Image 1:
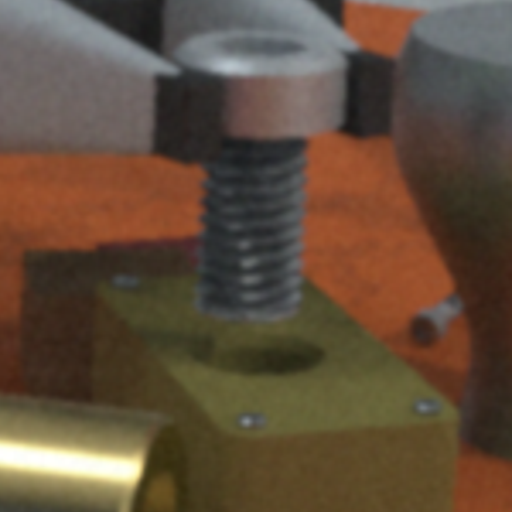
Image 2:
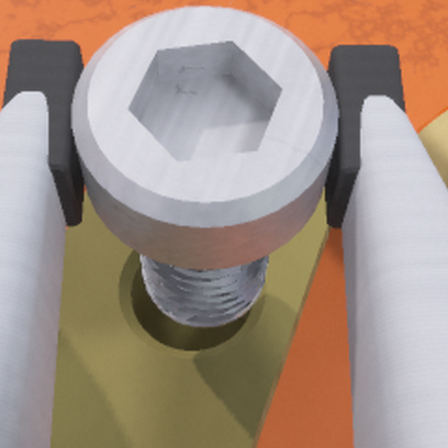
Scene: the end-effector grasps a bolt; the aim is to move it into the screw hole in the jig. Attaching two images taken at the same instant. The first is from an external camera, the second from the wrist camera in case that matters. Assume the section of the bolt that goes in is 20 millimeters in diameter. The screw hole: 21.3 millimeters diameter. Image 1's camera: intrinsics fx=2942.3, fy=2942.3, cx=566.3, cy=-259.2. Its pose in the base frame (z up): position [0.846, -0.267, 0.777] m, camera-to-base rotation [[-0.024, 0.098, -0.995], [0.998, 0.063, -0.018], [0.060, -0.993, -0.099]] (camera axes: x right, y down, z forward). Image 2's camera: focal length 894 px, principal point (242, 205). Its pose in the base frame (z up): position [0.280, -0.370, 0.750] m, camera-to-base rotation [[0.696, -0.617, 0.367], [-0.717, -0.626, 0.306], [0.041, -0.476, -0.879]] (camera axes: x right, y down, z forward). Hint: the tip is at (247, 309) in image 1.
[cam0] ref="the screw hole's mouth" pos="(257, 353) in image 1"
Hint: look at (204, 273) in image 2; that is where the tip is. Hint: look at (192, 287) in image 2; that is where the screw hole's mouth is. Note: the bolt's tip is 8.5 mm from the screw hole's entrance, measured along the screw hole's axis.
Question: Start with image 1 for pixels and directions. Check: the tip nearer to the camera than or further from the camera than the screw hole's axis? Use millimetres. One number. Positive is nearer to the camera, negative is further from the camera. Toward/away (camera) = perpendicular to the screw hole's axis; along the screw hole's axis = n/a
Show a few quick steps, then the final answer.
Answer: Image 1: tip at (247, 309), screw hole at (257, 353)
Image 2: tip at (204, 273), screw hole at (192, 287)
Let g be the gap along the axis, d the offset away from image 1's camera, and s the offset to the right in image 1
s ≈ -2.3 mm
In image 1 it looks 7.9 mm out along the axis: 0.95 g + 0.3 d = 7.9
In image 2 it looks 2.2 mm out along the axis: 0.39 g - 0.7 d + 0.59 s = 2.2
Solving: g = 8.4 mm, d = -0.4 mm
=> 0.4
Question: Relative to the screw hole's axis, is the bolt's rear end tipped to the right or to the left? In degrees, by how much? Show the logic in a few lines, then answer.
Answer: Tip at (247, 309)
30 mm back along its center line: (255, 148)
If it were straight, that would be at (255, 148)
The difference has a component of 0.0 px to the left
At about 5.53 px/mm, that's 0.0 / 5.53 = 0.0 mm
Its rear end leans asin(0.0 / 30) = 0° that way
=> 0°
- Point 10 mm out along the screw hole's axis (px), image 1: (260, 300)
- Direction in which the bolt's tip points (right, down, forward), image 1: [-0.06, 0.99, 0.10]
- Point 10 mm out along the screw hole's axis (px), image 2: (191, 263)
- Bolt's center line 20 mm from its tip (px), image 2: (205, 216)
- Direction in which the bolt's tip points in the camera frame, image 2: [-0.04, 0.48, 0.88]
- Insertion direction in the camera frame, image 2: [-0.04, 0.48, 0.88]
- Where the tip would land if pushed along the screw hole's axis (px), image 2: (204, 293)
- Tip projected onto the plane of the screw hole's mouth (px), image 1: (245, 354)
